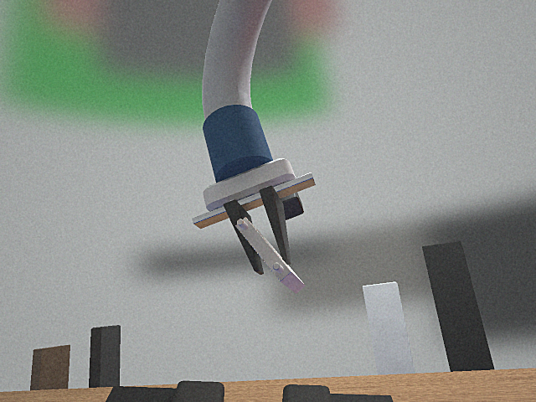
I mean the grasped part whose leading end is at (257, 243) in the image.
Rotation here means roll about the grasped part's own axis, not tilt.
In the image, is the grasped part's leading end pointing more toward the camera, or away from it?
toward
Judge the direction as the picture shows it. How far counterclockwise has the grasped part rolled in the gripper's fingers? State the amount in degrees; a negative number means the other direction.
22
